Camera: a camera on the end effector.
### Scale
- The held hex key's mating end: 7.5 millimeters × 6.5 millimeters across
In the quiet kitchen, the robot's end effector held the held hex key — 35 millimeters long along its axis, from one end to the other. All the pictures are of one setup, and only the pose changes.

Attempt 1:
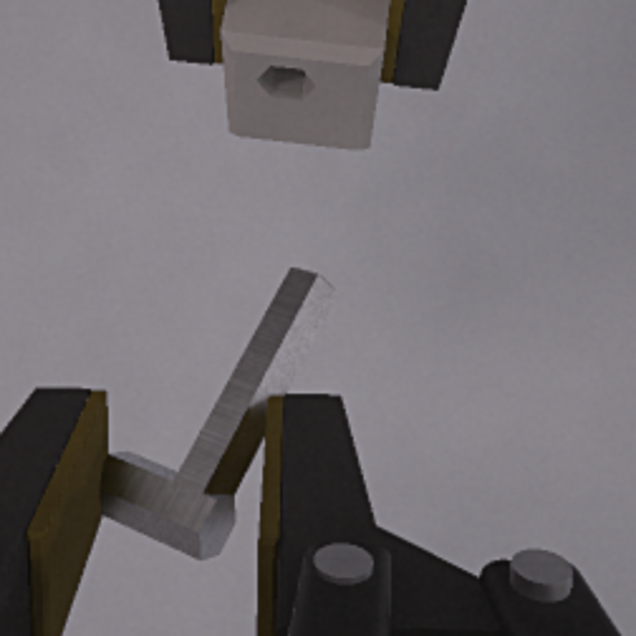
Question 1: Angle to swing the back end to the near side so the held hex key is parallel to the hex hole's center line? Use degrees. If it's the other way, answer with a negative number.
-1
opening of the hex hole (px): (286, 83)

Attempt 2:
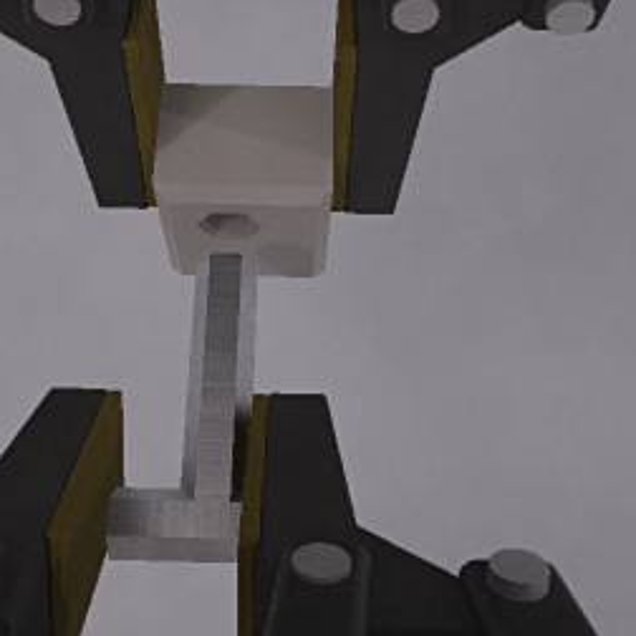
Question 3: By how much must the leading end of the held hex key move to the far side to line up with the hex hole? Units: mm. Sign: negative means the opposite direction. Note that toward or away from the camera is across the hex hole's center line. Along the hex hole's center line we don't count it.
0.0
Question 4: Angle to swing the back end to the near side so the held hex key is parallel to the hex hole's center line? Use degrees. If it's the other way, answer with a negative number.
0
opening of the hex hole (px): (229, 226)

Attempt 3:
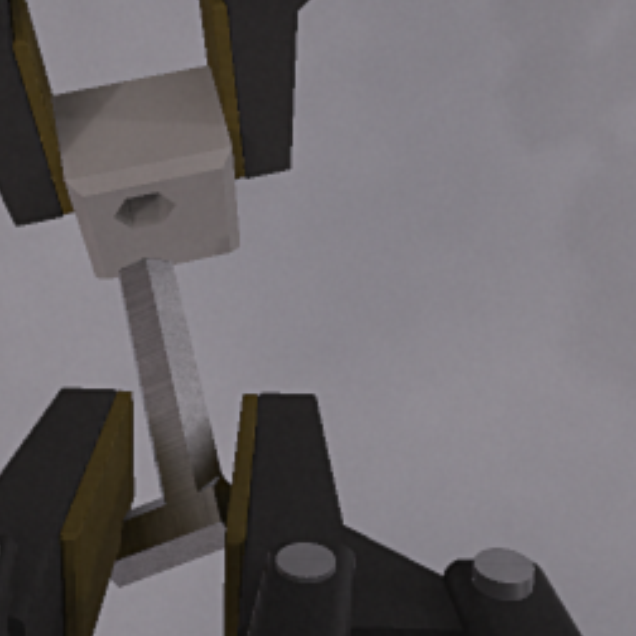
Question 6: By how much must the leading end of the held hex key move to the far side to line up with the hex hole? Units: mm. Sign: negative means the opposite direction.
3.3
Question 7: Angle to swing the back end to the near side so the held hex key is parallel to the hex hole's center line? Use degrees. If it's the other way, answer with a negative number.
3
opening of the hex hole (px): (144, 211)

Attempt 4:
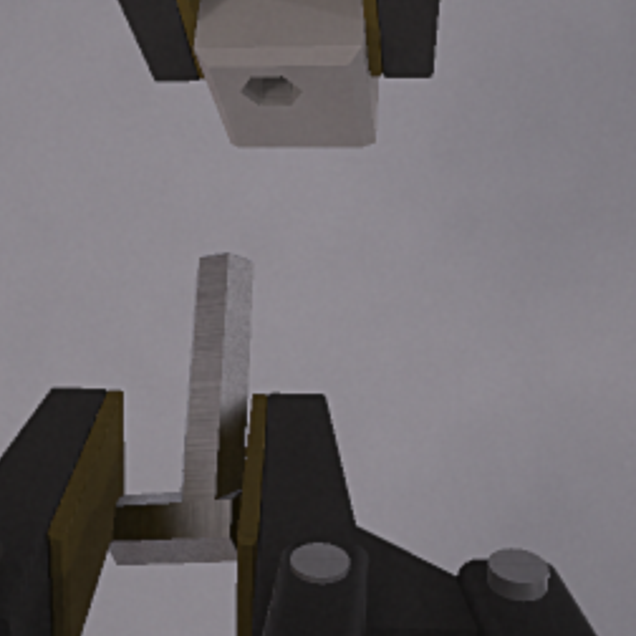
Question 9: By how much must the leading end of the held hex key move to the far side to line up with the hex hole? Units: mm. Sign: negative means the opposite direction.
-1.9
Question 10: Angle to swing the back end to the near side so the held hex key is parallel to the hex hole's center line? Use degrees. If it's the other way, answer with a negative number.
-3
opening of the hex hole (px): (271, 91)

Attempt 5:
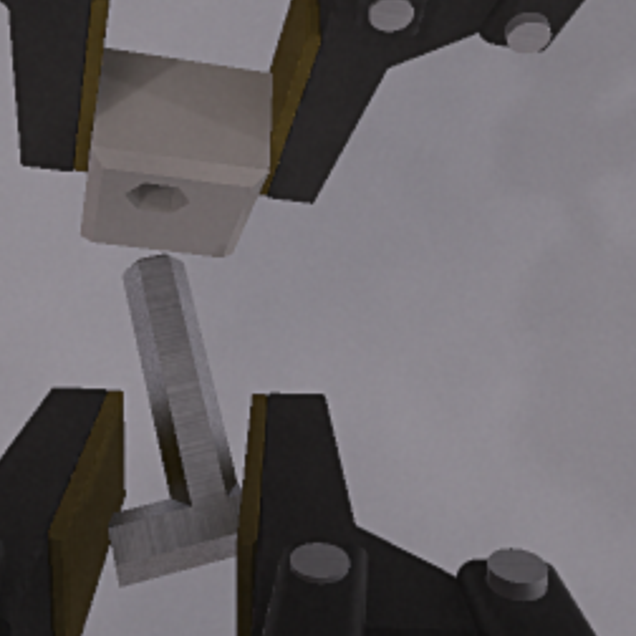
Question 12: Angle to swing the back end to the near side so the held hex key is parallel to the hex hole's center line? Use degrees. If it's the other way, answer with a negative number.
2
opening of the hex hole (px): (157, 198)

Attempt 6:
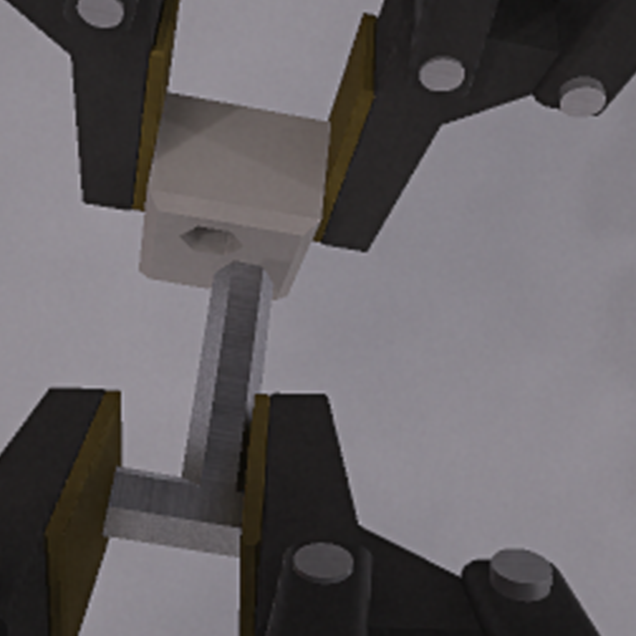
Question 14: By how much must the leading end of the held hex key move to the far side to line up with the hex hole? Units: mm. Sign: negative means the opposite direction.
-0.1
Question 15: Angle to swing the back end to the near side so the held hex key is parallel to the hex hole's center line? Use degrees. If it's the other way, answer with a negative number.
-9
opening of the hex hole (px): (211, 241)

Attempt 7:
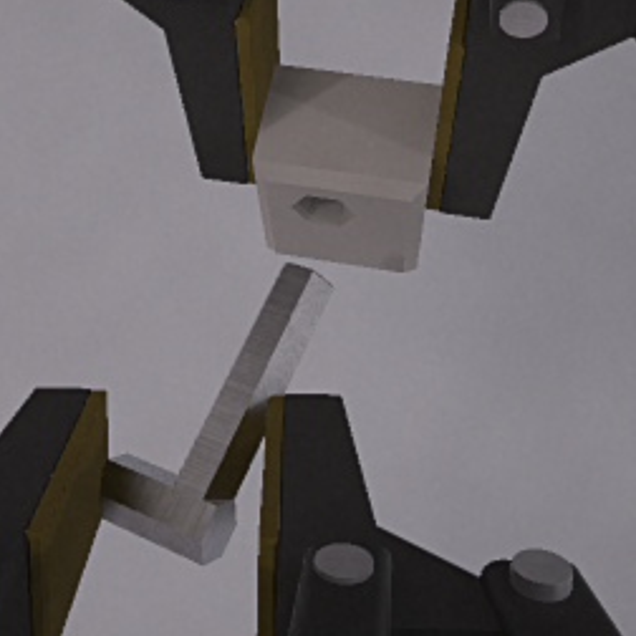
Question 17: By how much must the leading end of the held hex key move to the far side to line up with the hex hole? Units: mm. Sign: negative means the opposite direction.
1.4
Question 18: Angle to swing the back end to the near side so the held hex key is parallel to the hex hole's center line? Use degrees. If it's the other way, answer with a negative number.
2
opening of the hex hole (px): (323, 211)

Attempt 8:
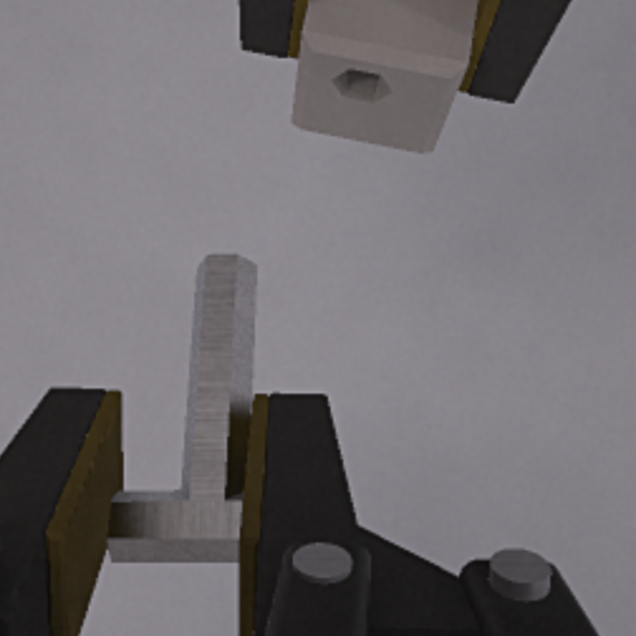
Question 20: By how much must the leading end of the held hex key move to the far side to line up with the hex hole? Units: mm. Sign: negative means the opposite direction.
-1.1
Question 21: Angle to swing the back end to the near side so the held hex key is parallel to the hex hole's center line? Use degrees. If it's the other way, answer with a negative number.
-4
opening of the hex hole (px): (361, 86)
